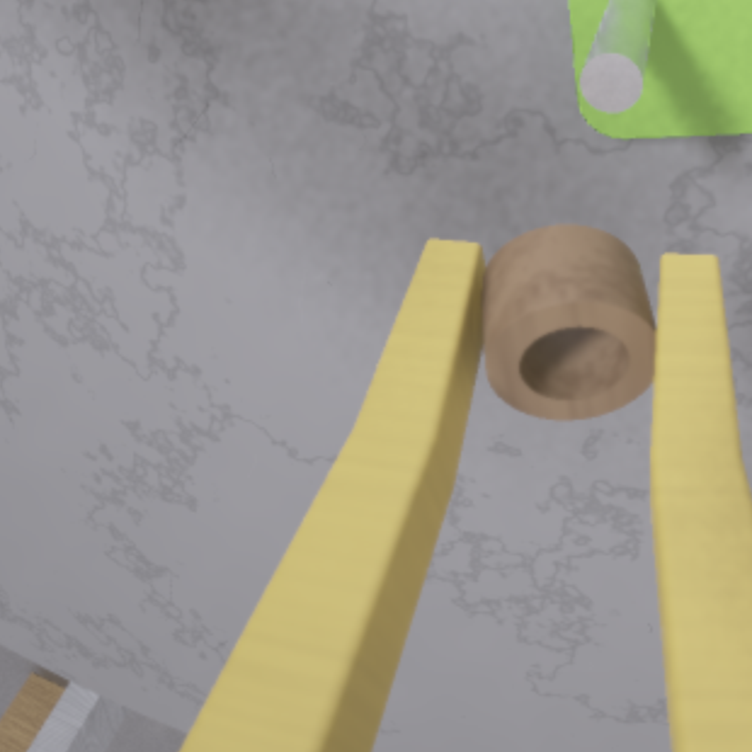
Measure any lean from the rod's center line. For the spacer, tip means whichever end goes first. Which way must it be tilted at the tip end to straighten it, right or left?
right

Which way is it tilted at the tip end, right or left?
left

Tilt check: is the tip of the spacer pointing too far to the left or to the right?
left

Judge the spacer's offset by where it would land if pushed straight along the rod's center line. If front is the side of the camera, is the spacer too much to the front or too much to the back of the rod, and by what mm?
Too much to the back, 6.5 mm.

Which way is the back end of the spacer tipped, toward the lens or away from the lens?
Away from the lens
